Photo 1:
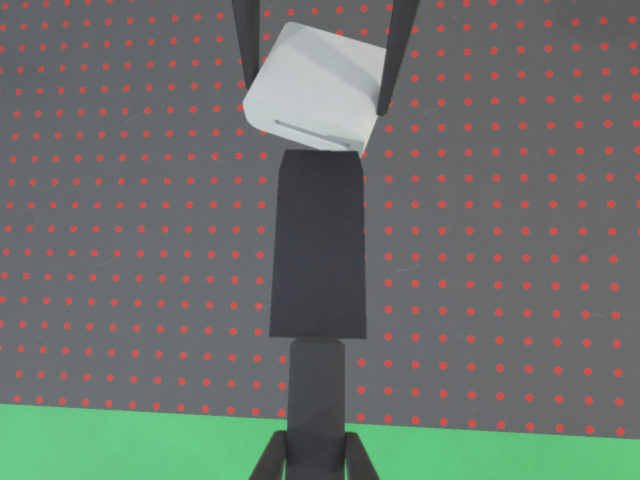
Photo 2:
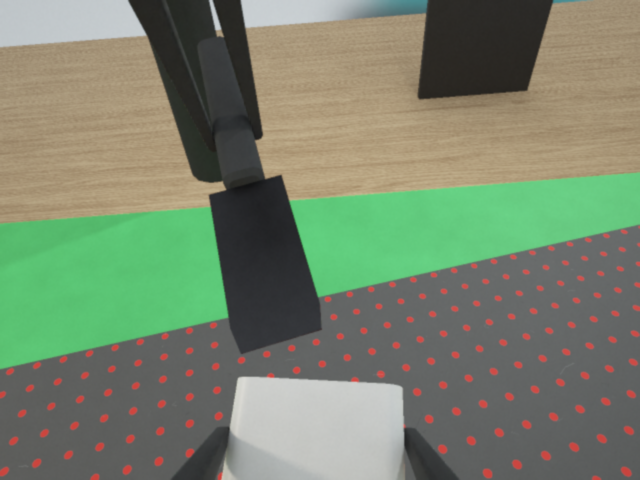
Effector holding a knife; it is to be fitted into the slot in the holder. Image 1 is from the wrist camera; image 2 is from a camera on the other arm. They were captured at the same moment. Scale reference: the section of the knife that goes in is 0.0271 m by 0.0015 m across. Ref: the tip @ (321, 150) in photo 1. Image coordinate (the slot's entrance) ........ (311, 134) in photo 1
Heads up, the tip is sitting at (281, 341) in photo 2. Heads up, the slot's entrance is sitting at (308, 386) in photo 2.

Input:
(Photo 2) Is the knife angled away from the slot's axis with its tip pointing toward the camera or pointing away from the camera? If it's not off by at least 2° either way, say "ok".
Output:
toward
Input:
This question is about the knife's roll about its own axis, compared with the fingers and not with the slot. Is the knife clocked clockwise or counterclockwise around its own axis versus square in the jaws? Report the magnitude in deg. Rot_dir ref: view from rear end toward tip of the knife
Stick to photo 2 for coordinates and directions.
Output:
0.0°
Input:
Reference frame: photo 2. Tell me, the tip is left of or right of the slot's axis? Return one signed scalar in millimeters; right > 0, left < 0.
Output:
-8.9
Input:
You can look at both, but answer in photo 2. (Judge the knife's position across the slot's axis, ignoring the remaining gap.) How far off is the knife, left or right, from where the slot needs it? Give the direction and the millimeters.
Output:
8.9 mm left
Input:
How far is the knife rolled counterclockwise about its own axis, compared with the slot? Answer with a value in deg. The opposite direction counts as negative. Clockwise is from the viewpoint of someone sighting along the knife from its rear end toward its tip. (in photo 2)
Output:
0.0
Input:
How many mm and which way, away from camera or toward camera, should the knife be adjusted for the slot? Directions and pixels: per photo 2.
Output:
7.1 mm away from the camera.
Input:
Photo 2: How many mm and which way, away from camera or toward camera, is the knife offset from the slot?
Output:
7.1 mm toward the camera.
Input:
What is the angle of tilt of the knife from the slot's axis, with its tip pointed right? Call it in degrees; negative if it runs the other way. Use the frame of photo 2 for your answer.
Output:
19.0
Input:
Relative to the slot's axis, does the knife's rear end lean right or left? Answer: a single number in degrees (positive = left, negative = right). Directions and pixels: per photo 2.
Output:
19.0
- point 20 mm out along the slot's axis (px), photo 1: (290, 180)
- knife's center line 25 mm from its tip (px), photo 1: (320, 221)
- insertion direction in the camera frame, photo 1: [0.35, -0.87, 0.34]
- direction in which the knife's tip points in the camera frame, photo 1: [0.02, -0.94, 0.33]
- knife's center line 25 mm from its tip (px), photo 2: (264, 267)
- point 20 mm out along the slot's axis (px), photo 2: (313, 319)
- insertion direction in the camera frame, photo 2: [-0.07, 0.86, -0.50]
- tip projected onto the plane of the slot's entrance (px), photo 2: (277, 378)
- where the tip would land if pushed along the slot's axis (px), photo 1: (332, 126)
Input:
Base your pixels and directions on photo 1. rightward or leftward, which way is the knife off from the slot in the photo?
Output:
rightward
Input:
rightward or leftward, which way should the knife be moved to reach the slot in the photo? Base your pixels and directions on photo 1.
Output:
leftward
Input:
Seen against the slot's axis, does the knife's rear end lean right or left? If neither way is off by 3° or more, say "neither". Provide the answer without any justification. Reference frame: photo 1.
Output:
right
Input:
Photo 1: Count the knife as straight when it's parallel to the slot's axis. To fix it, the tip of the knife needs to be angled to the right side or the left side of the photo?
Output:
It needs to be angled to the right side.
